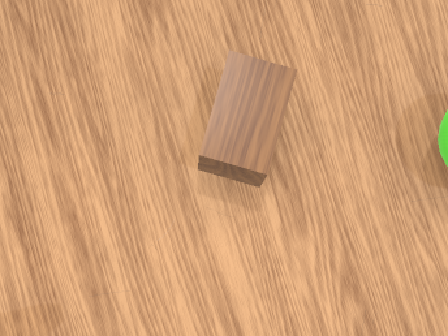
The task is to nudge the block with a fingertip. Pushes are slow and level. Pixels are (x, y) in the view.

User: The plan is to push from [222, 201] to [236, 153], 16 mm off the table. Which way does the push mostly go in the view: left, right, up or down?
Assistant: up

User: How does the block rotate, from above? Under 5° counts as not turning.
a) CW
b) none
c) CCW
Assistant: b
